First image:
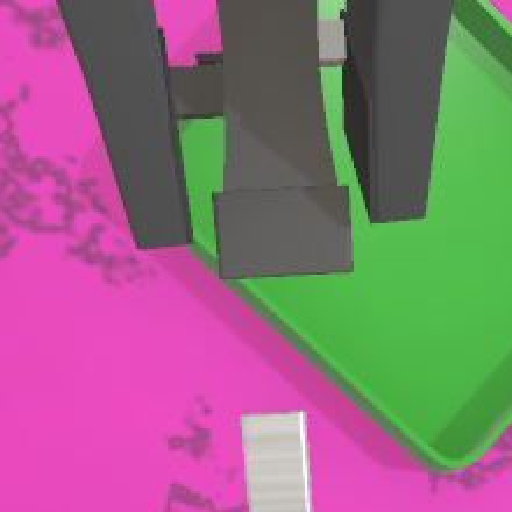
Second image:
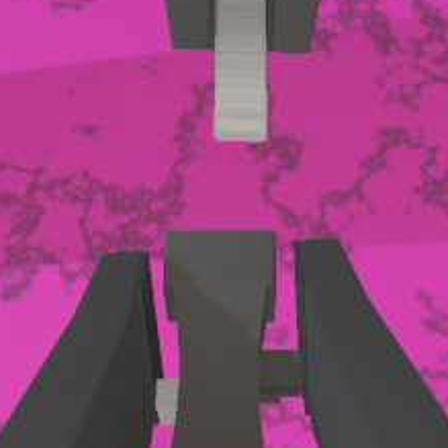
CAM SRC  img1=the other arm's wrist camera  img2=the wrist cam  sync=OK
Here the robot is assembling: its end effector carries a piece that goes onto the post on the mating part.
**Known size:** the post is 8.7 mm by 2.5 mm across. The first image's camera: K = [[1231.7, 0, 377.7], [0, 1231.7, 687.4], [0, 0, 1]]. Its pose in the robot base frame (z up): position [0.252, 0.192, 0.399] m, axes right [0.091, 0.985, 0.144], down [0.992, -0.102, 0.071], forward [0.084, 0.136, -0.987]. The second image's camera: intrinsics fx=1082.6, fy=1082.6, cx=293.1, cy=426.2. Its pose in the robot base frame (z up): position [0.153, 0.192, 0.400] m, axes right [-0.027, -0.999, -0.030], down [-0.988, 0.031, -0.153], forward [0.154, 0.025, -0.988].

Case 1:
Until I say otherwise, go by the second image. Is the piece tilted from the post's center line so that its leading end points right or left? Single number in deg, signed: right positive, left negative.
0
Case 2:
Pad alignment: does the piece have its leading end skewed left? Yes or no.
No
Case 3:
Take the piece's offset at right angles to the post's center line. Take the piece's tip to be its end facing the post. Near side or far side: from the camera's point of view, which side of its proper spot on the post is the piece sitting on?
Far side
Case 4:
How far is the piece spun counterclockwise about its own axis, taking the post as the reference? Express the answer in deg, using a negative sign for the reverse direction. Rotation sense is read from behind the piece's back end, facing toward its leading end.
2
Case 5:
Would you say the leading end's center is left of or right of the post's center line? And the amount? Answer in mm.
Left, 3.1 mm
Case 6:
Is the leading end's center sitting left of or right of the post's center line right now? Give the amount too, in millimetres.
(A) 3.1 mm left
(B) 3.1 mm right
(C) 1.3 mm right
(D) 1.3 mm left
A
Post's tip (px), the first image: (273, 413)
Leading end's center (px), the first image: (286, 275)
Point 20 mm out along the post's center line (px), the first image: (260, 255)
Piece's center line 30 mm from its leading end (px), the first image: (268, 27)
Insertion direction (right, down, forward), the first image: [0.05, 0.94, 0.33]
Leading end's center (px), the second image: (221, 248)
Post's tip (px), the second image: (240, 136)
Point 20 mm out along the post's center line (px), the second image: (240, 239)
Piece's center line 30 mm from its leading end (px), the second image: (219, 415)
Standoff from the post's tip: 17.3 mm
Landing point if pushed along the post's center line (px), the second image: (221, 162)
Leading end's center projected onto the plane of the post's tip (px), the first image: (295, 406)
